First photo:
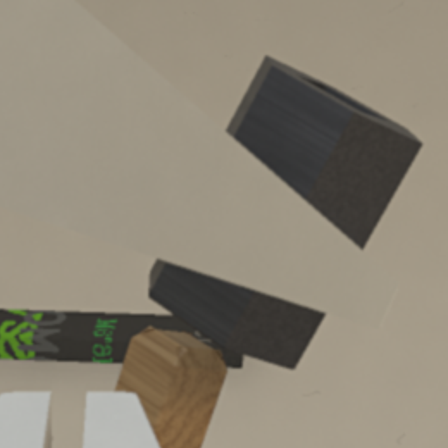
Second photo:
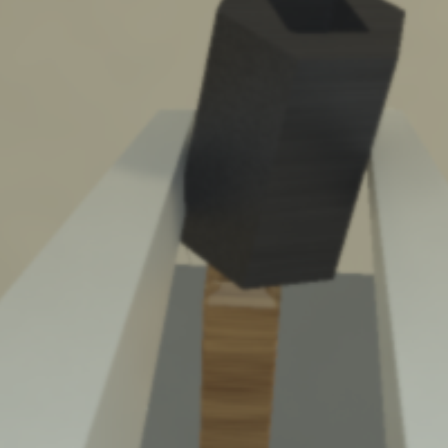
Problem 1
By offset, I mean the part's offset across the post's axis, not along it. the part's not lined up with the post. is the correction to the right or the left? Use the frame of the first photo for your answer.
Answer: to the left

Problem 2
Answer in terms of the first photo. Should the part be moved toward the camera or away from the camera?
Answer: toward the camera

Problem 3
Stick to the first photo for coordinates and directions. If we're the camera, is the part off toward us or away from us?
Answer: away from us

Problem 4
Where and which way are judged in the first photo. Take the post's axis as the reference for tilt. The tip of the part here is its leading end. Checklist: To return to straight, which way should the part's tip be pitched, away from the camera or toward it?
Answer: The tip should be pitched 2° toward the camera.

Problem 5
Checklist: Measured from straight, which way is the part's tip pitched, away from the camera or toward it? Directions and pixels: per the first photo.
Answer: The tip is pitched 2° away from the camera.

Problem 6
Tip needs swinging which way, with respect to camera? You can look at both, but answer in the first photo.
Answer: Toward the camera.

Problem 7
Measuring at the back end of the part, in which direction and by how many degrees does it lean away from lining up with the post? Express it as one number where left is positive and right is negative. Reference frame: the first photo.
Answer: -10°

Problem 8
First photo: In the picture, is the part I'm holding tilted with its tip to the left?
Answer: Yes

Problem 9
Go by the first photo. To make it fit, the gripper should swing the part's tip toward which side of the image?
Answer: Right
